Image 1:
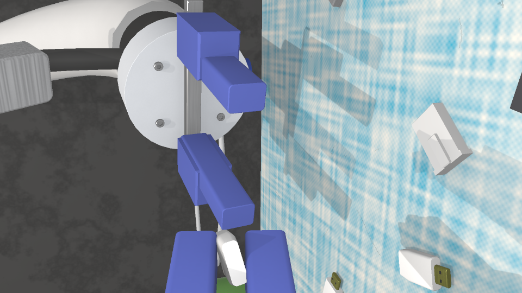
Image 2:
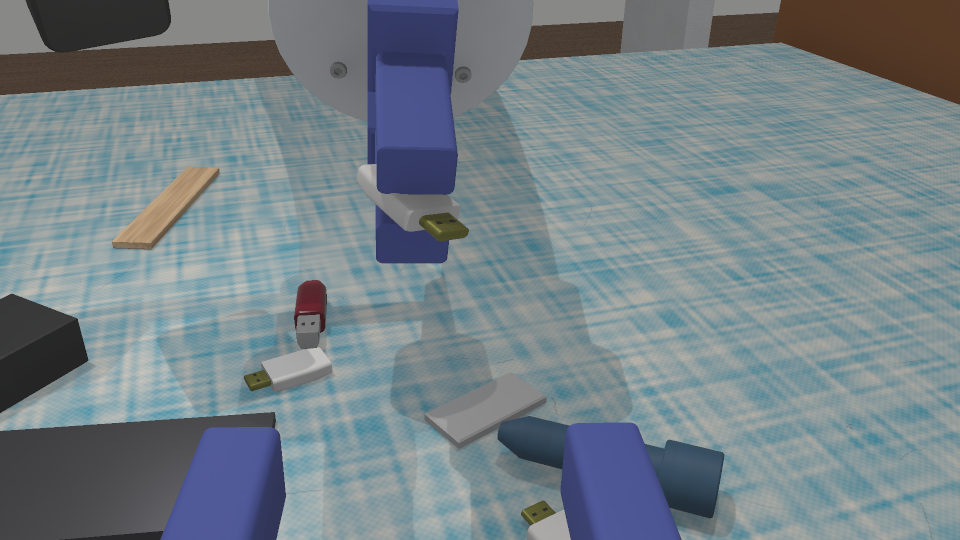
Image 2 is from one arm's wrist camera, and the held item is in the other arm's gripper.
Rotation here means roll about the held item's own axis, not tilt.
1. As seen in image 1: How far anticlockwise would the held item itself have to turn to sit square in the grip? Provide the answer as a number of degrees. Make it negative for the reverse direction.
-17

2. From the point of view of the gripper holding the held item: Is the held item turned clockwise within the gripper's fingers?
No

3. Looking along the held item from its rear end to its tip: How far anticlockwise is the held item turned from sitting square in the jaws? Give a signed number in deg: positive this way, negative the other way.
+17
